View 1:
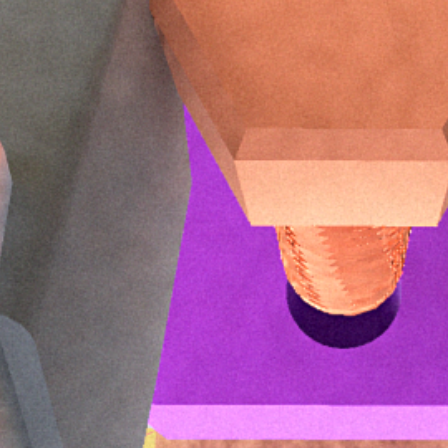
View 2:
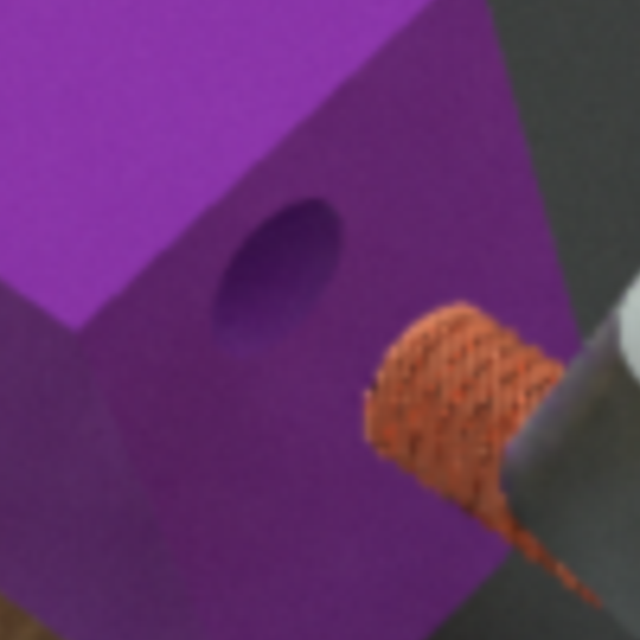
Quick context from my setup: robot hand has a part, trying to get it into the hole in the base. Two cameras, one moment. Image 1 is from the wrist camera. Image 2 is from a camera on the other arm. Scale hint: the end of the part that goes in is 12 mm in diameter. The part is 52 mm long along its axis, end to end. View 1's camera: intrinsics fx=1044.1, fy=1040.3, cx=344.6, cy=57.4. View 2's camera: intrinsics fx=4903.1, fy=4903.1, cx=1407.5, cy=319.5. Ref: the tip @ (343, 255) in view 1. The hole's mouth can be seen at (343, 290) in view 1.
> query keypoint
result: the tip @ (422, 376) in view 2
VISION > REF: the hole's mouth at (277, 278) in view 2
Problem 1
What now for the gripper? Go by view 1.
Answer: It's lined up and straight, so slide it straight in.
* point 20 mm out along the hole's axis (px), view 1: (343, 236)
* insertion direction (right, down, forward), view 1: [0.00, 0.44, 0.90]
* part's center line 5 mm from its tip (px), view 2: (476, 413)
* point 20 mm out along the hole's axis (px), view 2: (492, 424)
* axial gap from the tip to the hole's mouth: 13.5 mm
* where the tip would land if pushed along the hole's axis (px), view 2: (278, 278)
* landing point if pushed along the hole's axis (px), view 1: (343, 289)
